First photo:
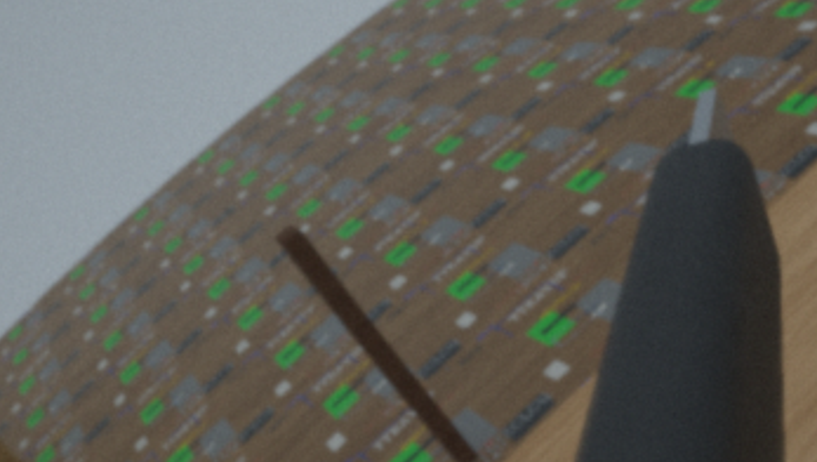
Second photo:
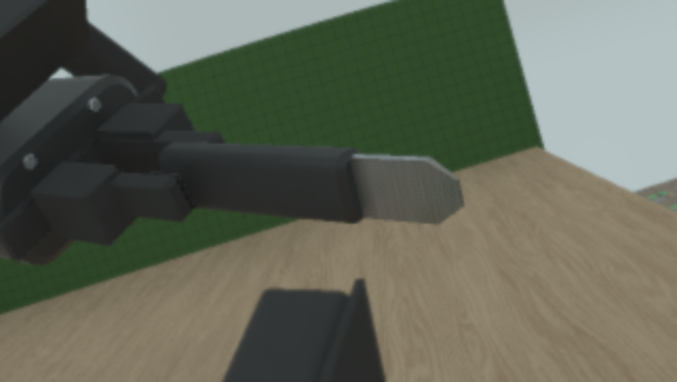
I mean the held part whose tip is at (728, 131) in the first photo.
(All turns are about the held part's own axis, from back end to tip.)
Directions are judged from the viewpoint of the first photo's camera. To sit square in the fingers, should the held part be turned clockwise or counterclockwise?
Clockwise
